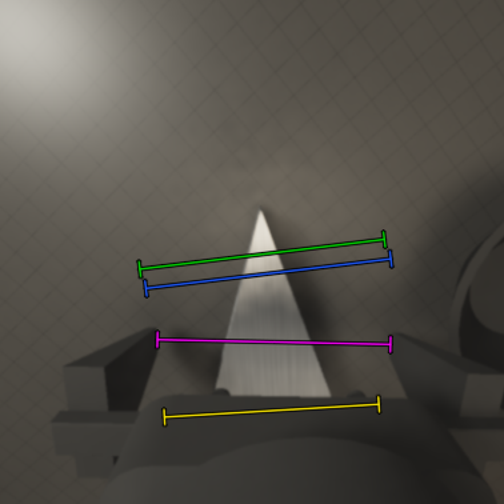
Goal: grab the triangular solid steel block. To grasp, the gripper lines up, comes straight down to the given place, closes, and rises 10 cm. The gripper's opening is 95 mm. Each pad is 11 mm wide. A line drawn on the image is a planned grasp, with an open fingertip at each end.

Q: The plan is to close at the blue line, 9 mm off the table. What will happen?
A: It's held firmly, and lifts cleanly.
